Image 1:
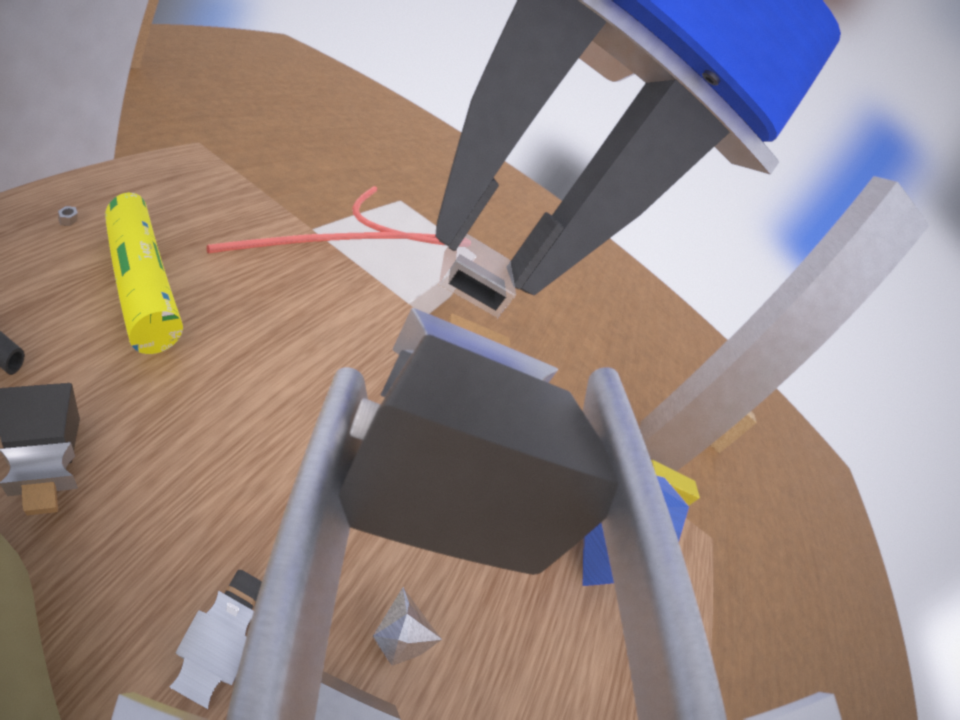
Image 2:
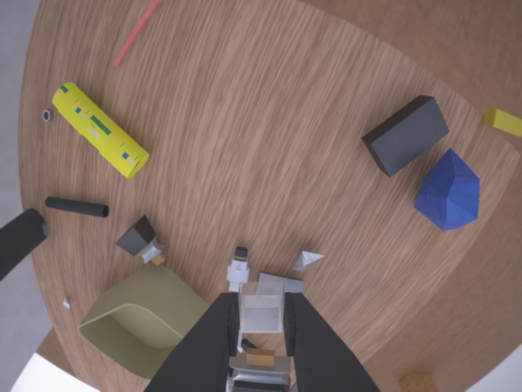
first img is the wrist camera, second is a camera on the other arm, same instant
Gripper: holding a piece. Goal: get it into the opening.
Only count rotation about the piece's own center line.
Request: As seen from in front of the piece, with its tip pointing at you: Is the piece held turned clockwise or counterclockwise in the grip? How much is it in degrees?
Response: counterclockwise, 26°

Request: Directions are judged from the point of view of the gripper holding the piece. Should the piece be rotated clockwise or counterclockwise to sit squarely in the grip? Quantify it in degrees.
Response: counterclockwise, 26°
